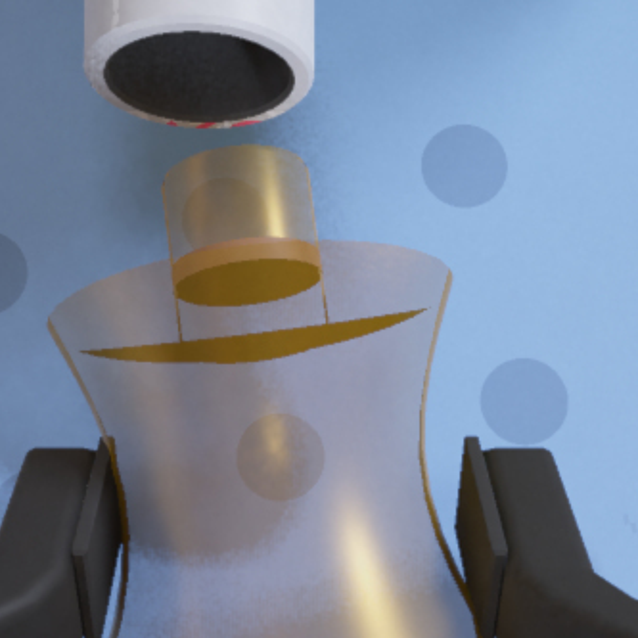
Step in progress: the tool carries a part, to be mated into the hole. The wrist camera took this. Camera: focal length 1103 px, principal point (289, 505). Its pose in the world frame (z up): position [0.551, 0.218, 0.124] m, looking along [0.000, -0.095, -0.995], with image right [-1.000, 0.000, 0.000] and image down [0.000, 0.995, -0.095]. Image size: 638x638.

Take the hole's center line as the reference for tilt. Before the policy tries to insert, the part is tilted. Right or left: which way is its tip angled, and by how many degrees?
Left, 7.2 degrees
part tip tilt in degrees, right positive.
-7.2
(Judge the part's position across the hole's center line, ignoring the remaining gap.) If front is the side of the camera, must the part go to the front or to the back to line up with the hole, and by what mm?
To the front, 16 mm.
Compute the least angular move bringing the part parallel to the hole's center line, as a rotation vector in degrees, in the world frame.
[0, 0, -7]
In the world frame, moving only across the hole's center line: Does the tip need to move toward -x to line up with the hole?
no
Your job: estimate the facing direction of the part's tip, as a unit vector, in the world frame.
[0.12, -0.99, 0.00]
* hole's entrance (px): (199, 80)
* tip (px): (234, 175)
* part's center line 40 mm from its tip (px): (290, 619)
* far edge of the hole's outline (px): (201, 120)
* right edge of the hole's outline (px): (289, 83)
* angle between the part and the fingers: 49.0°
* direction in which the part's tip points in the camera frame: [-0.12, -0.99, 0.09]
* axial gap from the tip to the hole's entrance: 1 mm
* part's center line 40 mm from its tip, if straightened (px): (232, 622)
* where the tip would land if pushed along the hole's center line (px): (234, 165)
